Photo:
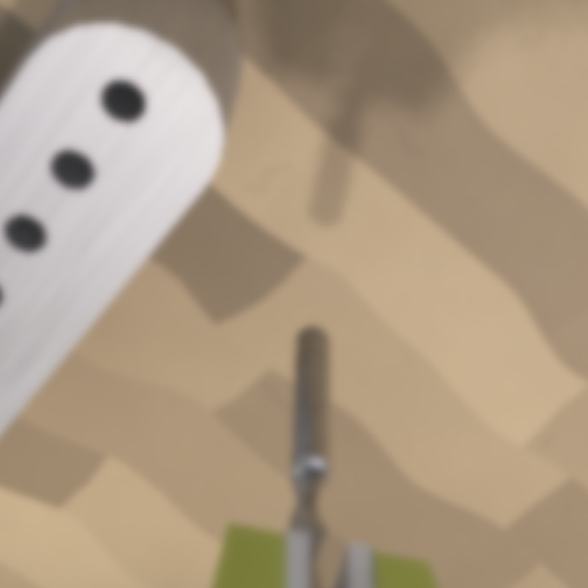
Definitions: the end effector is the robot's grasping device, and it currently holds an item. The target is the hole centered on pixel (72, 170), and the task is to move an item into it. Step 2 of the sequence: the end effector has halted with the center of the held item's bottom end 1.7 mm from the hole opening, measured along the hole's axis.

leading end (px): (312, 339)
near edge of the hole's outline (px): (76, 150)
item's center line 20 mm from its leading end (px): (311, 442)
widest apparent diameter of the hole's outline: 48 px
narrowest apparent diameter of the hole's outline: 39 px
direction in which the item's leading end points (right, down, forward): [-0.04, -0.61, 0.79]
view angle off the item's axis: 29.1 degrees
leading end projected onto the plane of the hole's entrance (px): (314, 330)

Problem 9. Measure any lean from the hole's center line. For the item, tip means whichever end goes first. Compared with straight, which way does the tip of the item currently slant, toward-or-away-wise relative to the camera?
Away from the camera

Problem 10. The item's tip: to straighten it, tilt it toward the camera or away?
Toward, by 7.5°.

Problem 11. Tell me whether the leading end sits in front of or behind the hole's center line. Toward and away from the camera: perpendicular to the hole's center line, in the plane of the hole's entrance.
behind

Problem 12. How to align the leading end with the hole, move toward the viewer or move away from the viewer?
toward

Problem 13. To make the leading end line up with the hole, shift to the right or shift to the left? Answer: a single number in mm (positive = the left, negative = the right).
27.9

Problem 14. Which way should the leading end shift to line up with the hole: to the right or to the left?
left

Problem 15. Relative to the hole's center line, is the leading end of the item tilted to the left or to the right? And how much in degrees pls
2.7 degrees left
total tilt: 8.0 degrees
